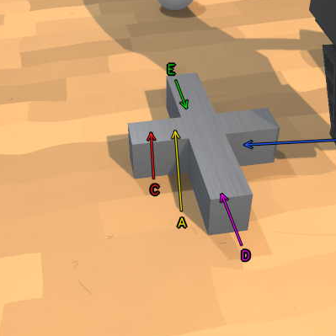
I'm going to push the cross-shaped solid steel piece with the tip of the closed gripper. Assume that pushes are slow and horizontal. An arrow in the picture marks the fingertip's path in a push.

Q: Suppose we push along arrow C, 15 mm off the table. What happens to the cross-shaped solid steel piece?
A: It slides, and turns clockwise by about 30° (seen from above).
